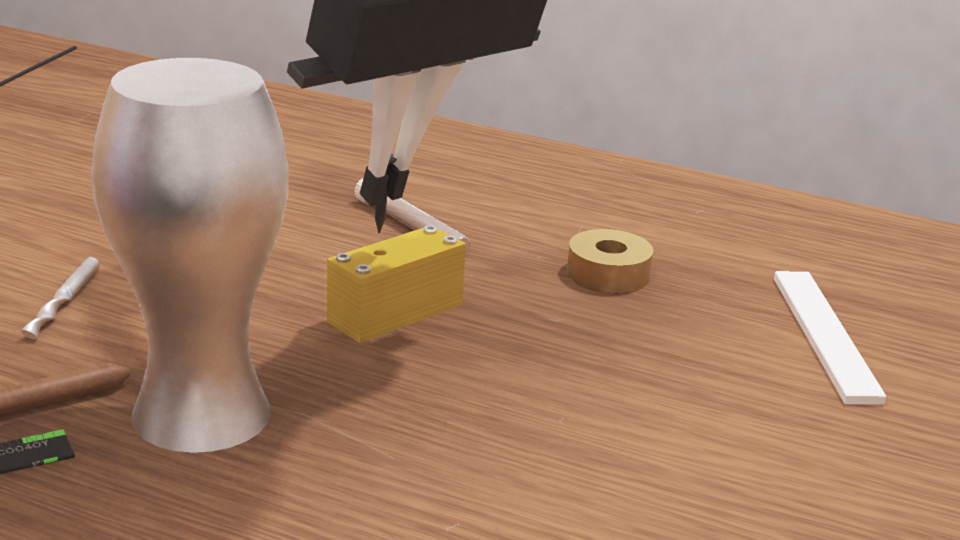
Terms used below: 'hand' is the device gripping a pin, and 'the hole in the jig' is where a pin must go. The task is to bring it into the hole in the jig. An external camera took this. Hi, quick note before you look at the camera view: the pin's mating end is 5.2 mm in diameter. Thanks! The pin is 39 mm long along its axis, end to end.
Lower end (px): (379, 233)
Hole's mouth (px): (379, 252)
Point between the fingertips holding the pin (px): (380, 195)
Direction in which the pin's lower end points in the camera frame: [-0.10, 0.89, 0.45]
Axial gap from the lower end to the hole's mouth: 10 mm
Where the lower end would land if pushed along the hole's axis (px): (378, 252)
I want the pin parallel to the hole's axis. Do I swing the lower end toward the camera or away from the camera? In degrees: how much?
Toward, 1 degree
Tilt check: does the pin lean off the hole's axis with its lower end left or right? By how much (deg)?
Left, 3 degrees
